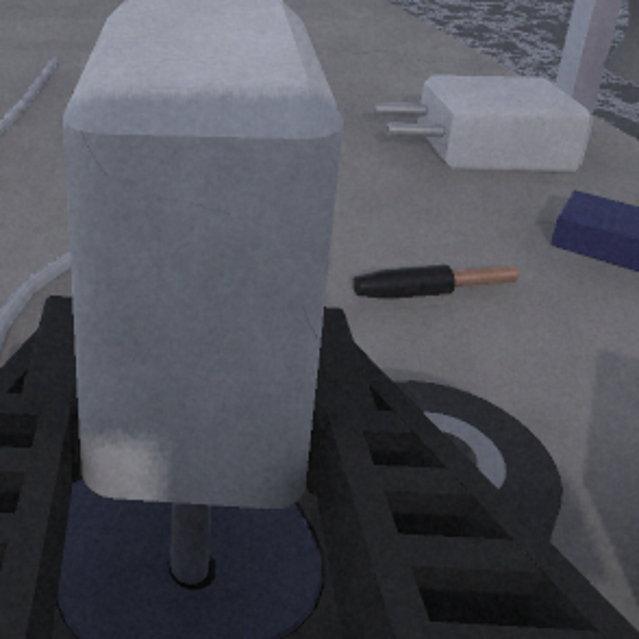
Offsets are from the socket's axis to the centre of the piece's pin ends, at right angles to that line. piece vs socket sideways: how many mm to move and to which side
3.2 mm, left
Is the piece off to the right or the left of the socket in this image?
The right
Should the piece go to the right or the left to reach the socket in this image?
The left
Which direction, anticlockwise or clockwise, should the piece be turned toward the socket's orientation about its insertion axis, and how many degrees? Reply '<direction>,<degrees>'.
anticlockwise,21.4
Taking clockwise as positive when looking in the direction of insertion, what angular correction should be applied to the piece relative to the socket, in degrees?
-21.4°
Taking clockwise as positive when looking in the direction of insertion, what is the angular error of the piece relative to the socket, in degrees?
21.4°
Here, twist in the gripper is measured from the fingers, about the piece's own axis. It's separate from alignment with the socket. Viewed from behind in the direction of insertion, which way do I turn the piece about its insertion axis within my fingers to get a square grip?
Anticlockwise
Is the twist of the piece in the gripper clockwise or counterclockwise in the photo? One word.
clockwise
